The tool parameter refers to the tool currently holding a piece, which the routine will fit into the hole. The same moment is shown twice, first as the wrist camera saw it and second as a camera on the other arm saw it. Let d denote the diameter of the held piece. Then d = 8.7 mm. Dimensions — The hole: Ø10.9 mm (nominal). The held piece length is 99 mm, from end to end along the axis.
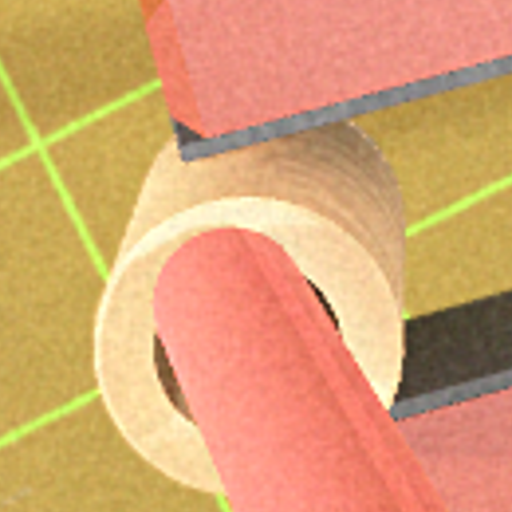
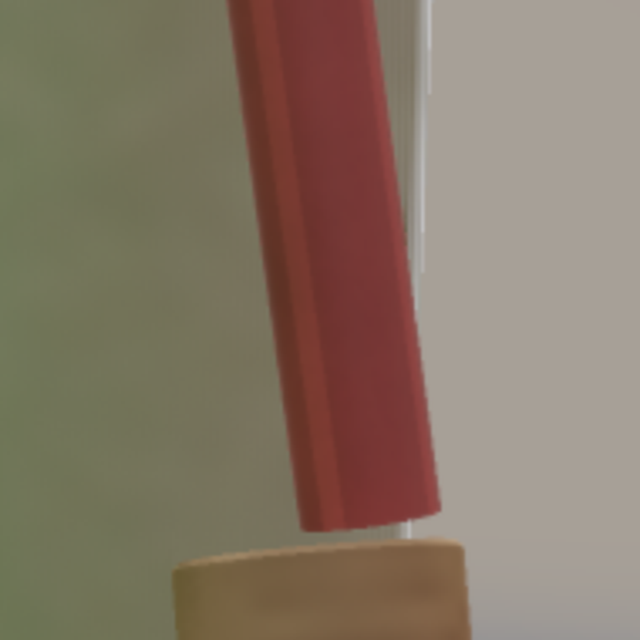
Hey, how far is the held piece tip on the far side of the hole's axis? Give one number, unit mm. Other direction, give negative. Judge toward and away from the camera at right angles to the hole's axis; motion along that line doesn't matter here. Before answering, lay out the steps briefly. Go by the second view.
The second view: tip at (370, 519), hole at (317, 552)
The first view: tip at (229, 301), hole at (248, 350)
Let g be the gap along the axis, d the offset away from the second view's camera, and s the offset to the right in the second view
s ≈ 3.4 mm
In the second view it looks 1.7 mm out along the axis: 1.0 g - 0.05 d = 1.7
In the first view it looks -1.6 mm across the axis (right is positive): -0.91 d - 0.42 s = -1.6
Solving: g = 1.7 mm, d = 0.2 mm
Final answer: 0.2

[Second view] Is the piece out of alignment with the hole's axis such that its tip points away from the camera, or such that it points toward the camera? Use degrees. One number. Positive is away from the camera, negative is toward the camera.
10

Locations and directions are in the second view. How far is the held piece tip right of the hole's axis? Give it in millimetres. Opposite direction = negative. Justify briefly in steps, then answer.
Tip at (370, 519), hole at (317, 552)
Gap along the axis ≈ 1.7 mm
Pushed straight in, it lands at (373, 547)
Its miss has a component of 56.4 px right
Scale that way ≈ 16.52 px/mm
Offset = 56.4 / 16.52 = 3.4 mm
Final answer: 3.4
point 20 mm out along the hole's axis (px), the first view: (229, 449)
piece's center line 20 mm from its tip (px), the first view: (278, 396)
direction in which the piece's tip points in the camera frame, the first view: [-0.21, -0.15, 0.97]
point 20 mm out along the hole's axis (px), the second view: (288, 225)
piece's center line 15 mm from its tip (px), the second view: (337, 272)
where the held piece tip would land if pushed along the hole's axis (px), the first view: (230, 294)
